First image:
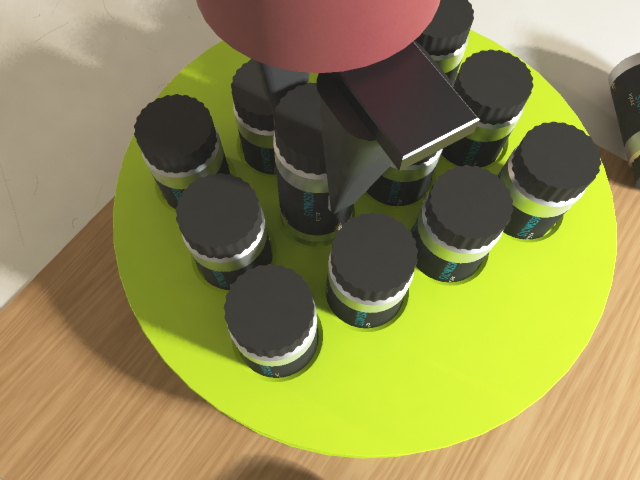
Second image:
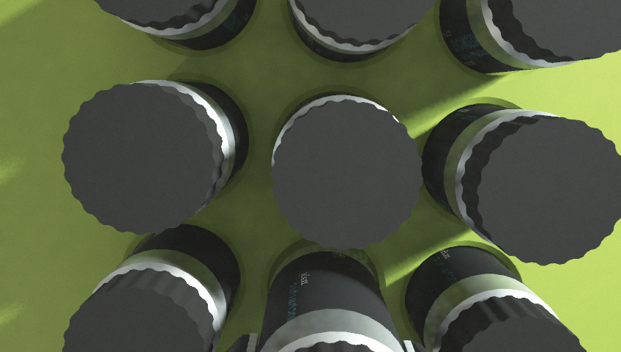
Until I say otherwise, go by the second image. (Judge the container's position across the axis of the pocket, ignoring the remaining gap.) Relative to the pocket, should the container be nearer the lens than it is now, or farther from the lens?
Nearer
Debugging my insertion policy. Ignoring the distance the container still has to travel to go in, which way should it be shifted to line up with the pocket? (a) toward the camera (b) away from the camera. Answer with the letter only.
a
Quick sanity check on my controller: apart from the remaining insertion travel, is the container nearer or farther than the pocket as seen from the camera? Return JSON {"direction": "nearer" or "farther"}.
{"direction": "farther"}
